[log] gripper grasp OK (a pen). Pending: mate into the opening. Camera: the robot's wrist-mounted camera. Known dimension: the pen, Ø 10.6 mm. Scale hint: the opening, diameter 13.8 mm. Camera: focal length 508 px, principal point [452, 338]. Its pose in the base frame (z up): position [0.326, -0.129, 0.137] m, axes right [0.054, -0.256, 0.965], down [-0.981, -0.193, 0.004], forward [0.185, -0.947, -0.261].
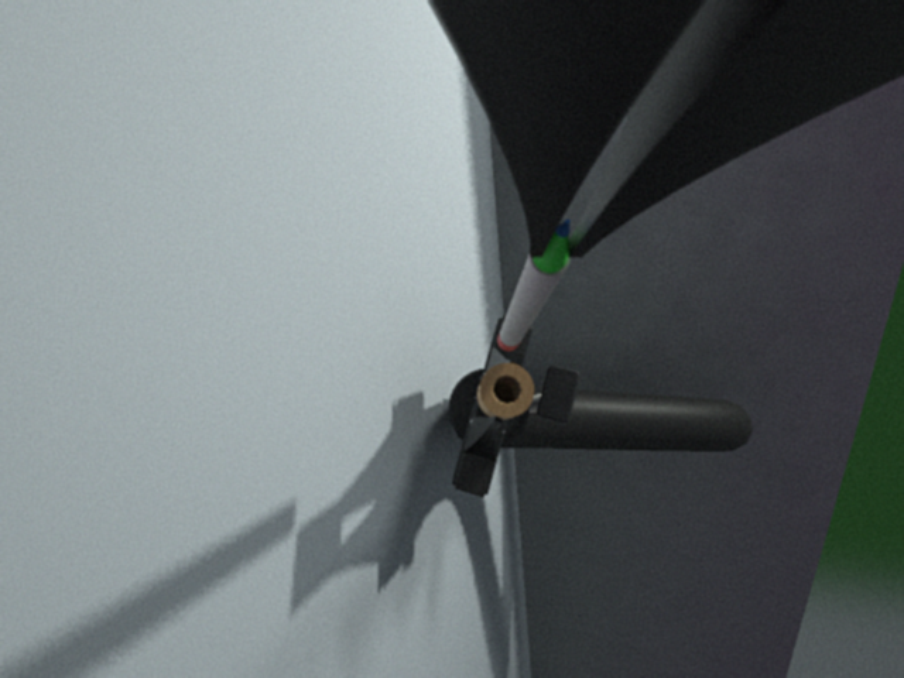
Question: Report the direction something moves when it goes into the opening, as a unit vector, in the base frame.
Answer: [0.00, -0.97, -0.24]
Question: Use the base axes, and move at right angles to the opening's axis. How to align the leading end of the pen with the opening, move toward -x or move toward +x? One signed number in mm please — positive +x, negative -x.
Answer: -24
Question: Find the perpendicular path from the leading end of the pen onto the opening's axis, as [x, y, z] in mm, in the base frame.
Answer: [-24.0, -0.1, 0.5]
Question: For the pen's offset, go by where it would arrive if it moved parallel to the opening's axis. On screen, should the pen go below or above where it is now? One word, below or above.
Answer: below
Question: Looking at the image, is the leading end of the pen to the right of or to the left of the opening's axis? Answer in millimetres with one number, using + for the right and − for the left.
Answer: 1
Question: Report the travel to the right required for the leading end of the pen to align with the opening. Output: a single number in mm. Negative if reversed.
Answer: -1
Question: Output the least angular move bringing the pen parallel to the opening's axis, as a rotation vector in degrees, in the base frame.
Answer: [0, 0, 0]
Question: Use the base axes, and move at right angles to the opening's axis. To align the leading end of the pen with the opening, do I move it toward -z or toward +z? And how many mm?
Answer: 0 mm
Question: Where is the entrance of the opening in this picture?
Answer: [507, 389]
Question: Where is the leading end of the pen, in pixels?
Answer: [508, 340]
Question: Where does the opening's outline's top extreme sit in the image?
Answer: [506, 375]
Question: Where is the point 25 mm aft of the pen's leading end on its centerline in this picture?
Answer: [513, 330]
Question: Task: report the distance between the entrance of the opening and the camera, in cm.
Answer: 25.4 cm
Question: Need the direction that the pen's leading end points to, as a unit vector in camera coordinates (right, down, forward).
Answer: [0.02, 0.19, 0.98]
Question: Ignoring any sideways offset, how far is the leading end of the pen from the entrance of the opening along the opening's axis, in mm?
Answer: Can't tell exactly from nearly end-on: about 0 to 25 mm. A look from the side would help.
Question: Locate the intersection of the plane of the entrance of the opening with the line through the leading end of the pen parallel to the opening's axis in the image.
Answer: [507, 342]
